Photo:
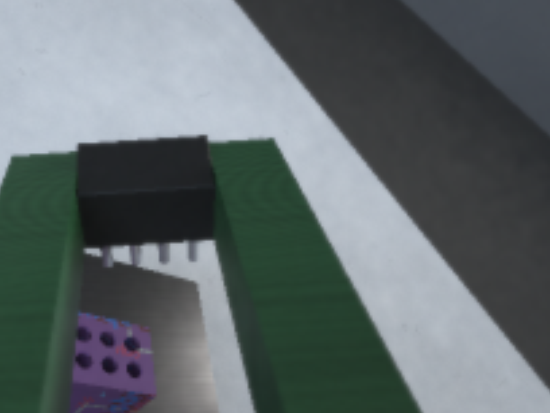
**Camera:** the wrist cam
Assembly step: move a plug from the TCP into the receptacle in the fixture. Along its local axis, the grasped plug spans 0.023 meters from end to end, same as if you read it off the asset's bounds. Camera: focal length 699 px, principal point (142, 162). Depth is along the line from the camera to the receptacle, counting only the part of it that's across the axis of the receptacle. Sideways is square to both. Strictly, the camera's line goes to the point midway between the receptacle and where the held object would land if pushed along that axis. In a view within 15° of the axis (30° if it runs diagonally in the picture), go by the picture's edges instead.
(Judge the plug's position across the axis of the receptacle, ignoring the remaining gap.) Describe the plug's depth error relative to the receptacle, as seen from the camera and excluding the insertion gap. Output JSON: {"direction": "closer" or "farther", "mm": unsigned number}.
{"direction": "farther", "mm": 13.3}
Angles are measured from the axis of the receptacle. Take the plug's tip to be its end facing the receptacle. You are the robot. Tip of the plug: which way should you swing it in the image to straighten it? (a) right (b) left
b
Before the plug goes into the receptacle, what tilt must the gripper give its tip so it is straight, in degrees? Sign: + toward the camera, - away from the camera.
+23.4°
